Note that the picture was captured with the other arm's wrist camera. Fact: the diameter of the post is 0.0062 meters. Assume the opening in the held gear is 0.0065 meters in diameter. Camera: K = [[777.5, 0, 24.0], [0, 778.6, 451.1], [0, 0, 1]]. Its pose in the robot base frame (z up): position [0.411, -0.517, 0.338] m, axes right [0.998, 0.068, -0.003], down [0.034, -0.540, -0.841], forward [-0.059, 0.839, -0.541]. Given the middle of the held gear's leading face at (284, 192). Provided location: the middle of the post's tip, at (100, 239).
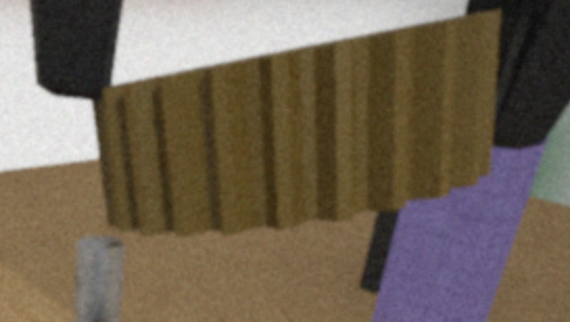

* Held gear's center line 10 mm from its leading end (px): (280, 114)
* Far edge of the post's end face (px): (102, 235)
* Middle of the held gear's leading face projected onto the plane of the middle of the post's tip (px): (279, 226)
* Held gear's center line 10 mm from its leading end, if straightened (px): (295, 113)
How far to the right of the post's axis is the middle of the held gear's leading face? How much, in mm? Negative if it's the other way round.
+23.3
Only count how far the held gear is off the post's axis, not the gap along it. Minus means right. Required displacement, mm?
23.3 mm
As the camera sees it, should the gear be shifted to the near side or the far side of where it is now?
the near side
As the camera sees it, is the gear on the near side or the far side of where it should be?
the far side
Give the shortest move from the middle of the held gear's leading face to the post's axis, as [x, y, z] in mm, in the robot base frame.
[-25.1, -11.1, 1.3]
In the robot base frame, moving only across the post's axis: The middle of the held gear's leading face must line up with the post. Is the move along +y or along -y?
-y
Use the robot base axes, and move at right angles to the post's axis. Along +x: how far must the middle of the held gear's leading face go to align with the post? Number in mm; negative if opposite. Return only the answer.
-25.1
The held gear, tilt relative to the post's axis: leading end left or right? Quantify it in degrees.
10° right
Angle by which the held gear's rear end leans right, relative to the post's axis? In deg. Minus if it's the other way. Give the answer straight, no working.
-10
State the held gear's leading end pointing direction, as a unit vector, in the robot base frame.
[0.19, -0.12, -0.97]
